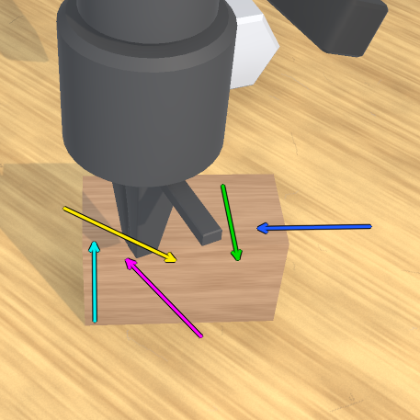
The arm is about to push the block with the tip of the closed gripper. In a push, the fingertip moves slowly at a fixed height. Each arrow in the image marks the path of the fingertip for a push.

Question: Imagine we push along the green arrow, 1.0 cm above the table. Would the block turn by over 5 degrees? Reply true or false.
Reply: true
